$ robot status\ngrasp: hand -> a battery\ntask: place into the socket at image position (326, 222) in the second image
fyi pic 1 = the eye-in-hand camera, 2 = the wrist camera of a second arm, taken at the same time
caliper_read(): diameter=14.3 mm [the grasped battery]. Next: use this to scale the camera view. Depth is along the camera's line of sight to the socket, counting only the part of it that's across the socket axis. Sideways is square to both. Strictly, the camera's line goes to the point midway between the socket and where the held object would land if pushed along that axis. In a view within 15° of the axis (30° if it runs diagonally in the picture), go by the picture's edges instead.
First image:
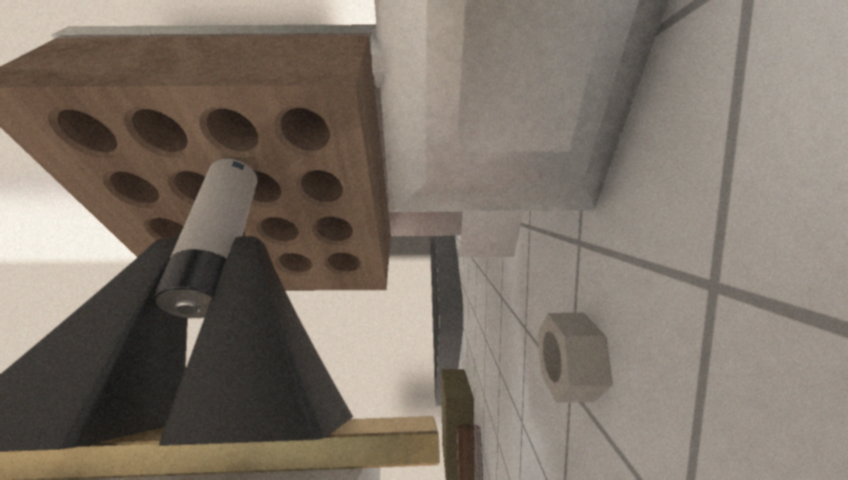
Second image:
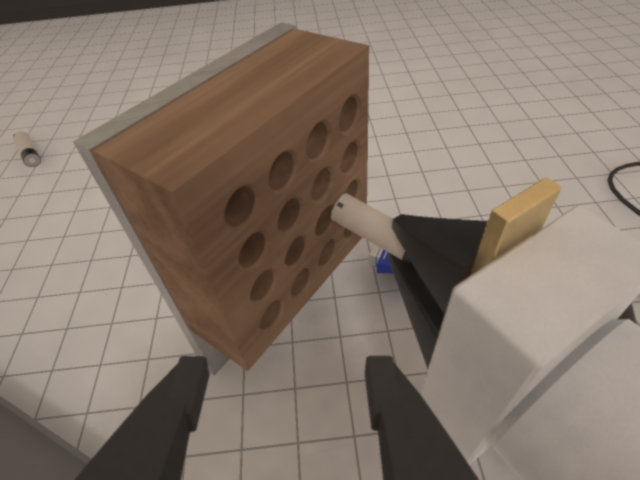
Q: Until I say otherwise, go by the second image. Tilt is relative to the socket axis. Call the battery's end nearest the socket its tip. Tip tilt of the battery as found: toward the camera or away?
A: As found, the tip is tilted 6° toward the camera.
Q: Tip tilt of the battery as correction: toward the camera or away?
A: As correction, the tip should be tilted 6° away from the camera.
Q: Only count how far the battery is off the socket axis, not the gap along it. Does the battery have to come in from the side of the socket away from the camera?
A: Yes
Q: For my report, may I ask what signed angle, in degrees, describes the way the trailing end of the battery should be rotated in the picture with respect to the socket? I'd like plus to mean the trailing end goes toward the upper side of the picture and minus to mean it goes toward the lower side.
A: +5°
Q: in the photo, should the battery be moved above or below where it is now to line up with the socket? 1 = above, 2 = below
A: 2
